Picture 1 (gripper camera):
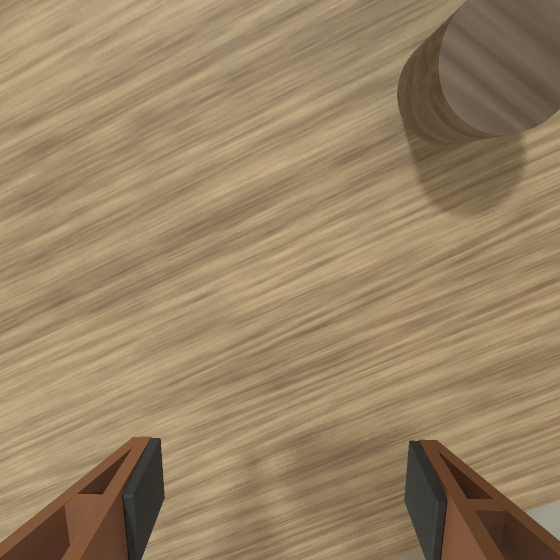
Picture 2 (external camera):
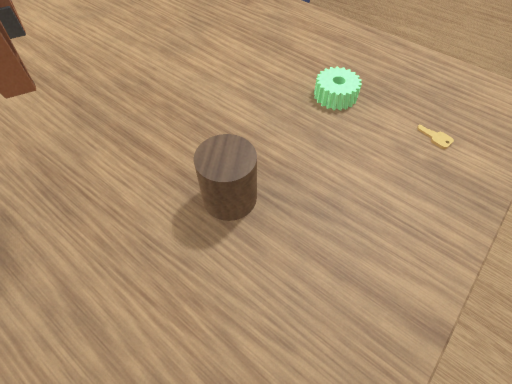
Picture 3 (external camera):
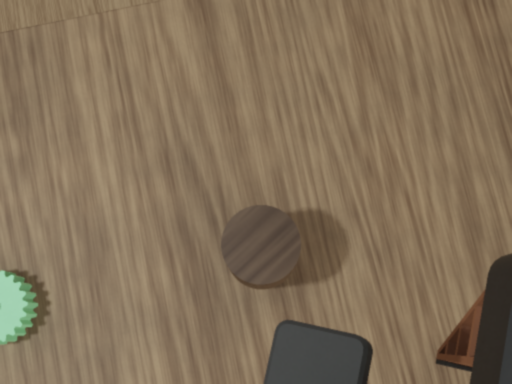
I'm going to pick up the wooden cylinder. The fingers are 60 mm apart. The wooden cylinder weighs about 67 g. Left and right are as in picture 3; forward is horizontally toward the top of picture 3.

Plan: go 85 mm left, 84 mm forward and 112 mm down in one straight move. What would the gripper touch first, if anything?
The wooden cylinder
